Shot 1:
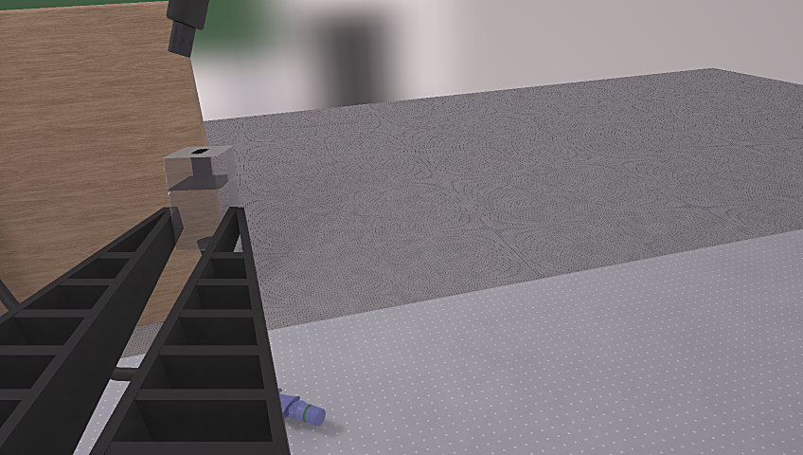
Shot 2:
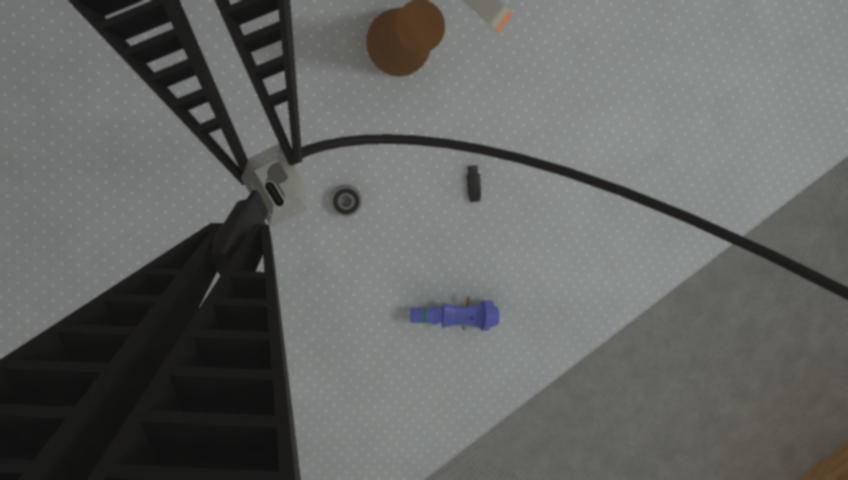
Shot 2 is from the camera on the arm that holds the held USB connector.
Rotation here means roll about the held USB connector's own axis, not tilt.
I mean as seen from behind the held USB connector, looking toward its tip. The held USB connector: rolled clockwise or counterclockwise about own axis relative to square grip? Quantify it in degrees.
15.7° counterclockwise
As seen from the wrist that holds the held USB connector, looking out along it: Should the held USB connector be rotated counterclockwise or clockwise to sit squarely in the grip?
Clockwise
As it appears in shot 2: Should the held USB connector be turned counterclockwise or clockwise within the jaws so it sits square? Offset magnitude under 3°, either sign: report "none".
Clockwise
